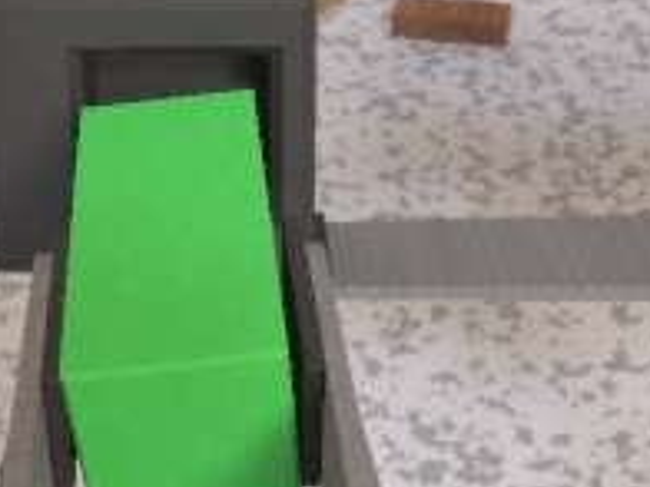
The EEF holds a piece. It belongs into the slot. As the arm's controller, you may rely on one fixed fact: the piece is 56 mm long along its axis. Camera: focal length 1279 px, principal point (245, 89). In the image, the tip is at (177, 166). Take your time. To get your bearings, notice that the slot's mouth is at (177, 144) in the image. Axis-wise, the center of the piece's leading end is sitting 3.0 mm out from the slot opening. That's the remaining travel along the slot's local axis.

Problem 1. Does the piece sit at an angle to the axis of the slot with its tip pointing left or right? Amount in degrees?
6° left

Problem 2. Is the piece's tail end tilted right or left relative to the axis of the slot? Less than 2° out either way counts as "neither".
right

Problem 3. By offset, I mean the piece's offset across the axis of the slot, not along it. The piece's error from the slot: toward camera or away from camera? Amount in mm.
Away from camera, 2.3 mm.

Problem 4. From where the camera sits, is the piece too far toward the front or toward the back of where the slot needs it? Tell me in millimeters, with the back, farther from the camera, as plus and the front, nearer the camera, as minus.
+2.3 mm

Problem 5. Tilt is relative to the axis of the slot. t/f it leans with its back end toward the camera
false

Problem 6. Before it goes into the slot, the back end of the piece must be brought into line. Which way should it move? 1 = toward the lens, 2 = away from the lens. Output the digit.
1

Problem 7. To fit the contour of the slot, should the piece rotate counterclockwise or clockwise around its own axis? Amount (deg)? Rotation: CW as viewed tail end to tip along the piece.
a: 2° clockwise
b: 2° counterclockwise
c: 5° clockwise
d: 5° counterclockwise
c

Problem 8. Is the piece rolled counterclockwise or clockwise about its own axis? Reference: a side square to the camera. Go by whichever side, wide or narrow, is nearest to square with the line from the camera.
counterclockwise

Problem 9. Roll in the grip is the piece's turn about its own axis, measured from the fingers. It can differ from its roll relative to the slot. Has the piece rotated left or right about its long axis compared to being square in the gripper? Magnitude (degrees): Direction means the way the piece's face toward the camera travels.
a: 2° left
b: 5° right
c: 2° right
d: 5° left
d

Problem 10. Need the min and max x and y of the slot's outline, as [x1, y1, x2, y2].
[79, 59, 270, 224]

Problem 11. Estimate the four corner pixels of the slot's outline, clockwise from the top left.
(79, 59), (269, 59), (270, 224), (91, 224)

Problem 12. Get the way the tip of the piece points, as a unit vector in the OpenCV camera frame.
[-0.07, -0.52, 0.85]

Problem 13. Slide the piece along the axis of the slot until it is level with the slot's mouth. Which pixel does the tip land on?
(178, 157)

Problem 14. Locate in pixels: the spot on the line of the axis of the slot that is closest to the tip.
(176, 153)
